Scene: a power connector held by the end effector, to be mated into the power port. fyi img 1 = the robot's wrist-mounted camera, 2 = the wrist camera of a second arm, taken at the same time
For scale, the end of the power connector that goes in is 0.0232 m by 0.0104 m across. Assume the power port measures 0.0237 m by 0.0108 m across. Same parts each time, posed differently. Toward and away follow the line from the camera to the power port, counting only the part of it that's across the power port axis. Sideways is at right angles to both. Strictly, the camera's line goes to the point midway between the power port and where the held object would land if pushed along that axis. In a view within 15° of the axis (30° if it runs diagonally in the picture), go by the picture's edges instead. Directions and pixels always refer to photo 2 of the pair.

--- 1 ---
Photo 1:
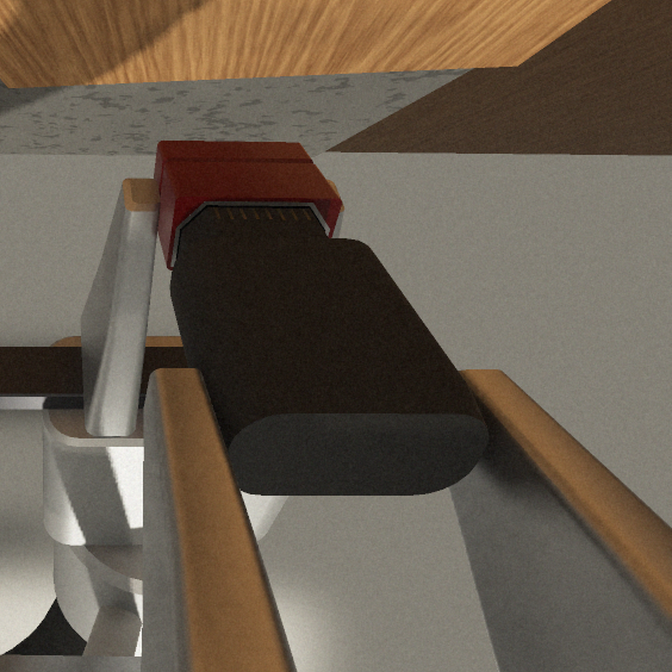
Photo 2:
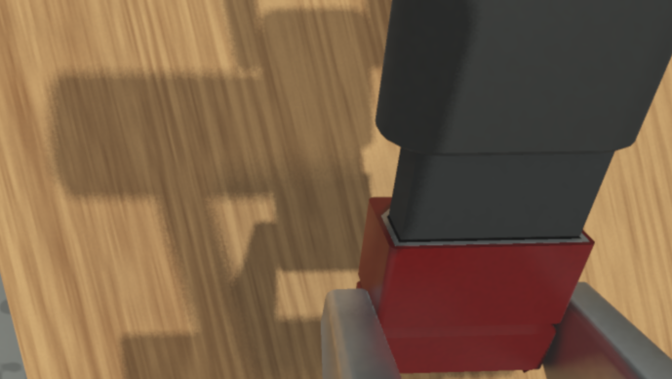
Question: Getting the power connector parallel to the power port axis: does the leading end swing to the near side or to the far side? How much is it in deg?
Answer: 0 degrees

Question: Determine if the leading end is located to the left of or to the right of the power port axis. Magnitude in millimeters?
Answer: 0.0 mm

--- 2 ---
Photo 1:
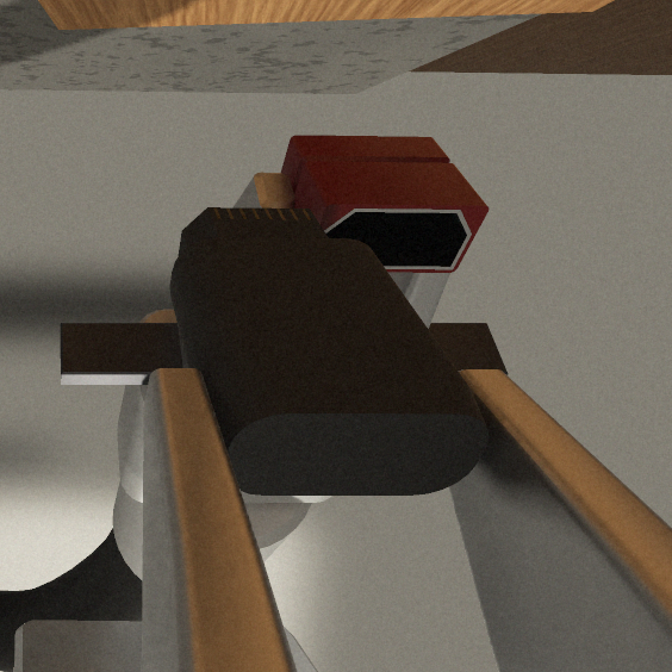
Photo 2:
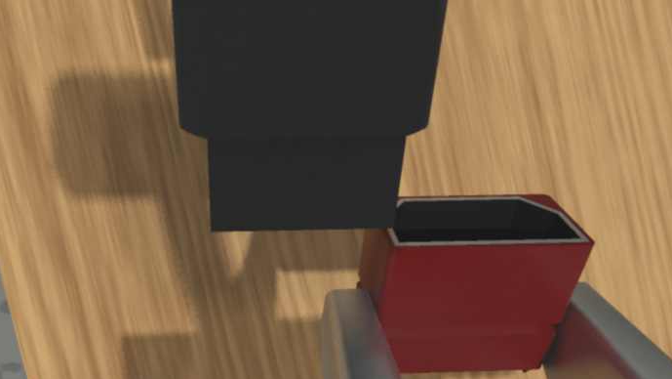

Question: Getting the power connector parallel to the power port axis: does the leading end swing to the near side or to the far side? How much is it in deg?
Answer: Far side, 6 degrees

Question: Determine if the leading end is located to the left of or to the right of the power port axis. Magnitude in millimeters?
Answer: Left, 23.1 mm

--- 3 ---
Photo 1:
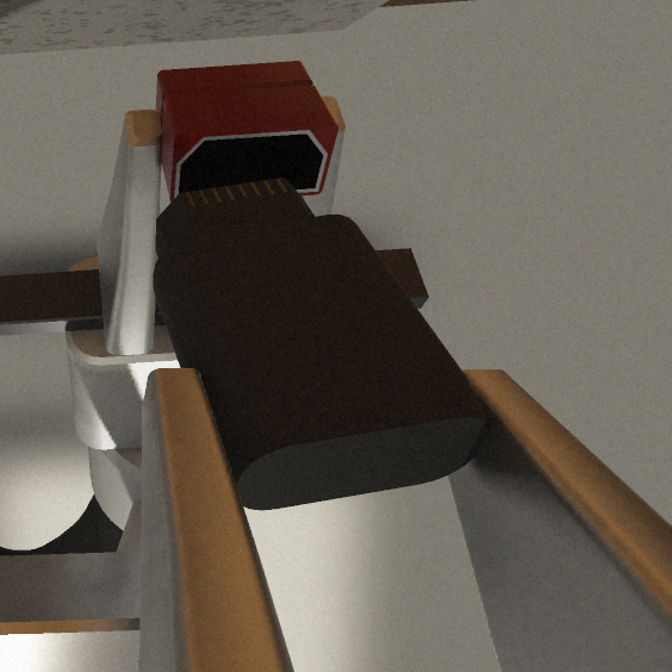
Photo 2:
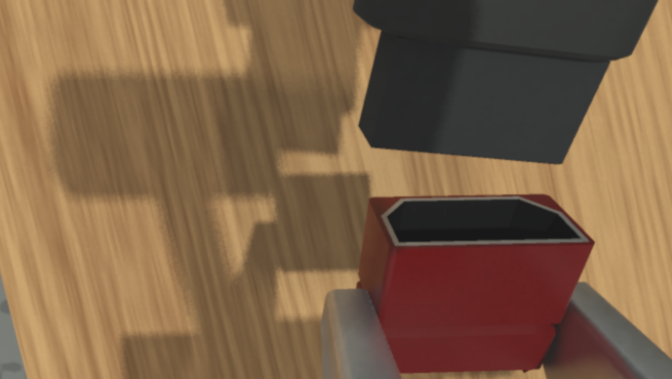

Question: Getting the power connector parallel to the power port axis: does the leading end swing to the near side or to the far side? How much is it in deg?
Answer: Far side, 3 degrees

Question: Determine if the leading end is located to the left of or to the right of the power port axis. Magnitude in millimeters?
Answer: Left, 5.2 mm

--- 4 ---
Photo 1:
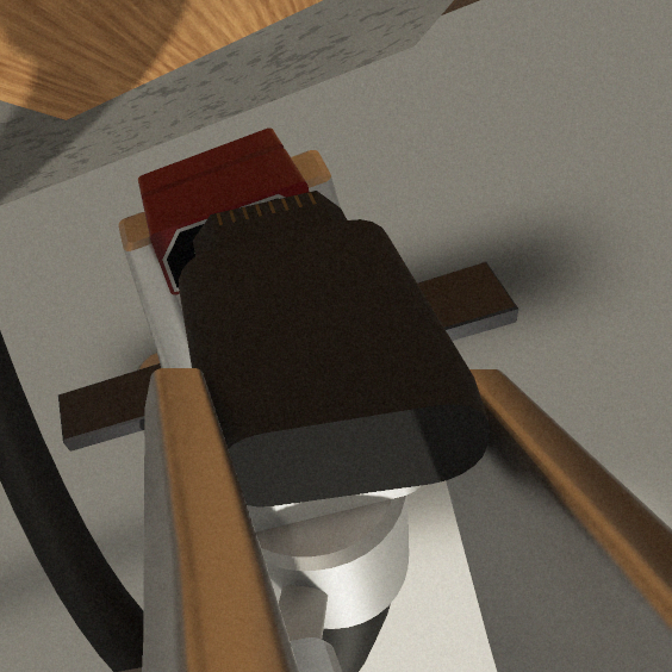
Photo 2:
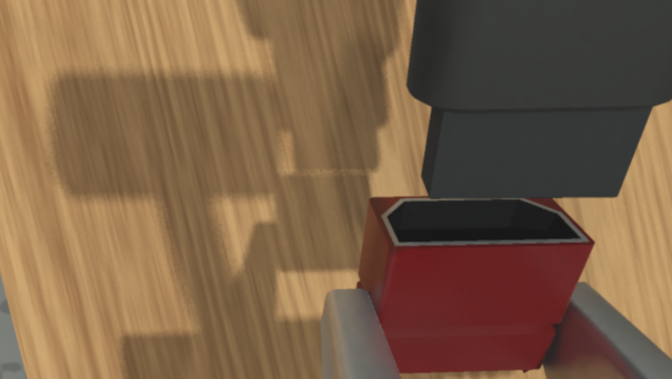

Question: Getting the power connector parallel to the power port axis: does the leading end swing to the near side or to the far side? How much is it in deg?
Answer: Near side, 2 degrees

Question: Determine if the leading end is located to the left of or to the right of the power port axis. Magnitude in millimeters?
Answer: Right, 2.8 mm

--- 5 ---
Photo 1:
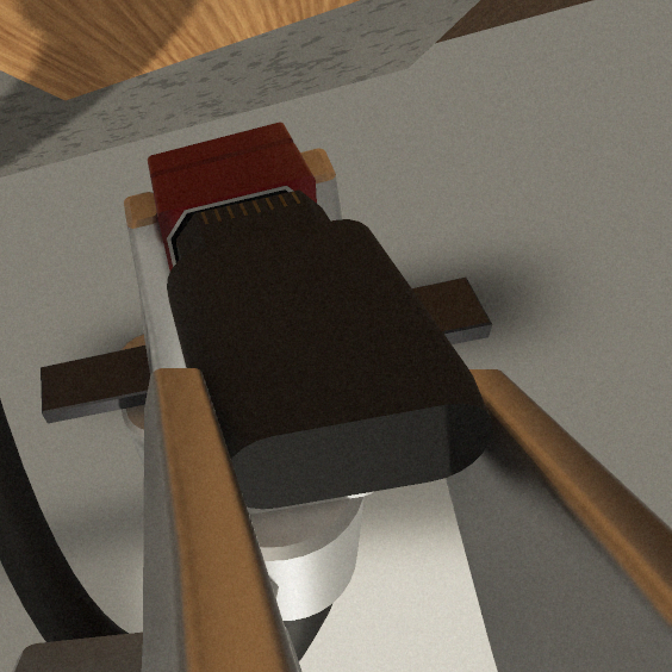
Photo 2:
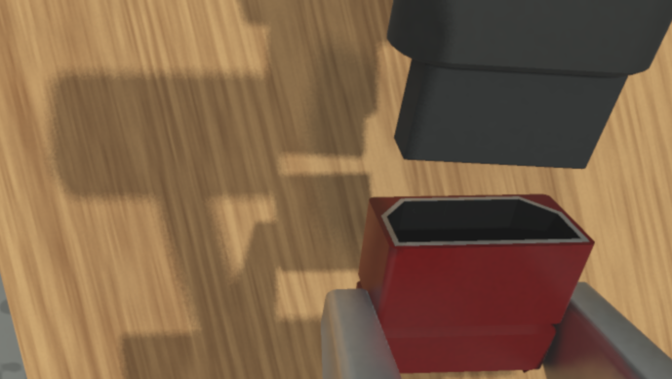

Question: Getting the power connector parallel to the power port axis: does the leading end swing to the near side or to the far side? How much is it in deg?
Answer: 0 degrees

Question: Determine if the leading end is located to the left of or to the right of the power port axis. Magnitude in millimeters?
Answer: Left, 1.7 mm

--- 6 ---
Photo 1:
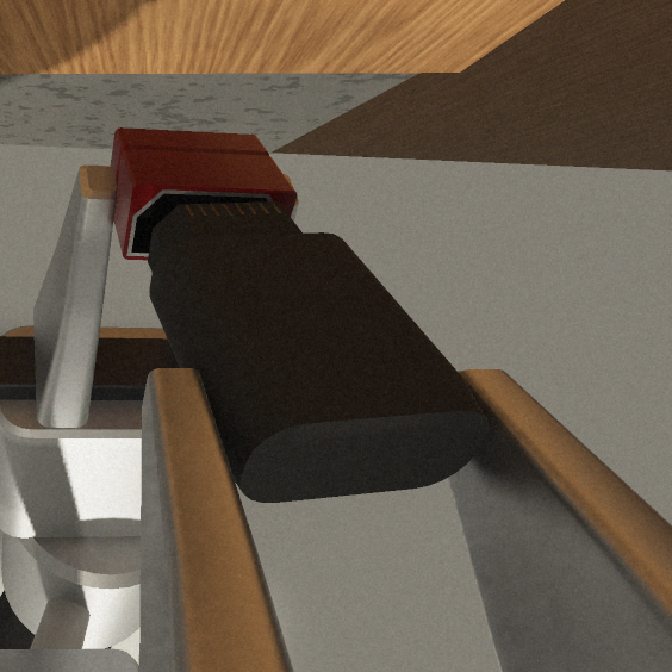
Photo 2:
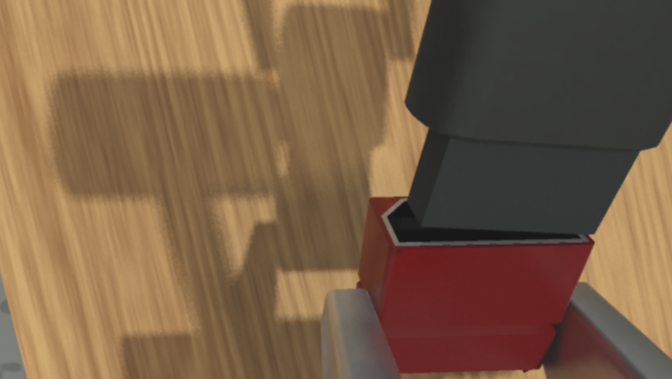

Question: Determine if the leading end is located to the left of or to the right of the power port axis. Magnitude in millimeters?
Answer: Right, 1.7 mm
